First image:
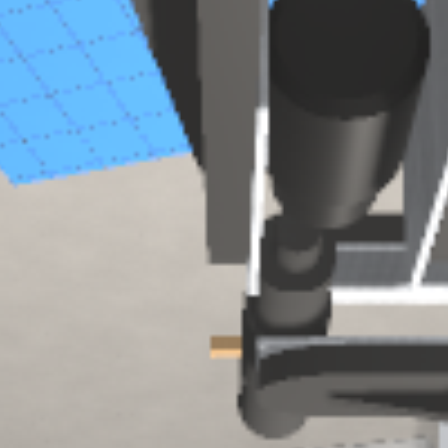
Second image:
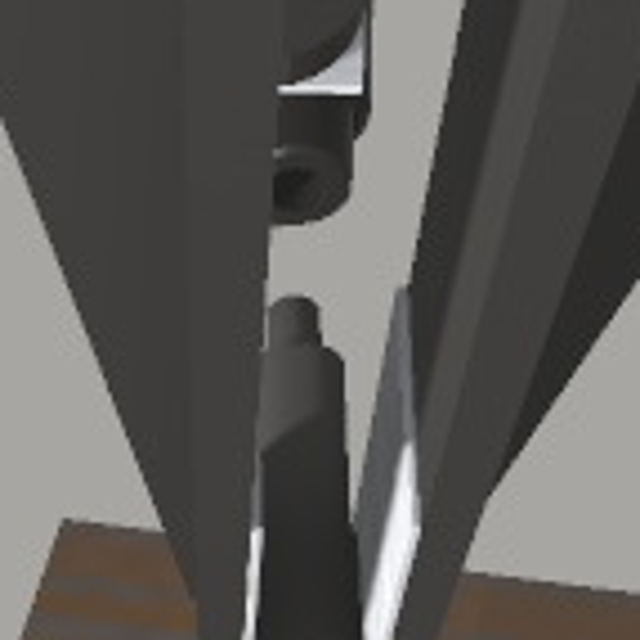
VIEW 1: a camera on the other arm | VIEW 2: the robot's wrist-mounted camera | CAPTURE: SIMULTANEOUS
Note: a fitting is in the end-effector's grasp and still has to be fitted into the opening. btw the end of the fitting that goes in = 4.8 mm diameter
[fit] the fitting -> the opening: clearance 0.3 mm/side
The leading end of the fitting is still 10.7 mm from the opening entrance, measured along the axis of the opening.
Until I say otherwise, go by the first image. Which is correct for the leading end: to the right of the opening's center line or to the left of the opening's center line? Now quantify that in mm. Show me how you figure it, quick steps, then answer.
Leading end at [298, 229], opening at [325, 179]
Gap along the axis ≈ 10.7 mm
Pushed straight in, it lands at [304, 178]
Its miss has a component of 20.9 px to the left
Scale that way ≈ 11.3 px/mm
Offset = 20.9 / 11.3 = 1.8 mm
Answer: 1.8 mm left
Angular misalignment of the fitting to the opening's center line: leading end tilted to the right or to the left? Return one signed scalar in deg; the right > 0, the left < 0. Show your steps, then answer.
Leading end at [298, 229]
30 mm back along its center line: [285, 325]
If it were straight, that would be at [285, 340]
The difference has a component of 2.0 px to the left
At about 8.84 px/mm, that's 2.0 / 8.84 = 0.2 mm
Its back end leans asin(0.2 / 30) = 0° that way
Answer: 0
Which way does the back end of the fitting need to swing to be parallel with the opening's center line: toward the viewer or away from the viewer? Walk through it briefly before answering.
Leading end at [298, 229]
30 mm back along its center line: [285, 325]
If it were straight, that would be at [285, 340]
The difference has a component of 14.1 px away from the viewer
At about 8.33 px/mm, that's 14.1 / 8.33 = 1.7 mm
Its back end leans asin(1.7 / 30) = 3° that way, so its leading end points toward the viewer
Answer: Toward
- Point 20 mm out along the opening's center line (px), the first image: [312, 268]
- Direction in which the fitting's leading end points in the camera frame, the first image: [-0.02, -0.18, -0.98]
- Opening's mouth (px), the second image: [296, 190]
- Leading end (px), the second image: [292, 311]
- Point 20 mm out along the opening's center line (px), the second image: [290, 394]
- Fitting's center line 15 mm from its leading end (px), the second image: [298, 467]
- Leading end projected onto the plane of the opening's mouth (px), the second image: [296, 204]
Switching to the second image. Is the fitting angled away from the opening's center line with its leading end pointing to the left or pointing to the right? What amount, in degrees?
3° left
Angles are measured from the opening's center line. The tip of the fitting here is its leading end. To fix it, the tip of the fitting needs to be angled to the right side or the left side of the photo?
It needs to be angled to the right side.
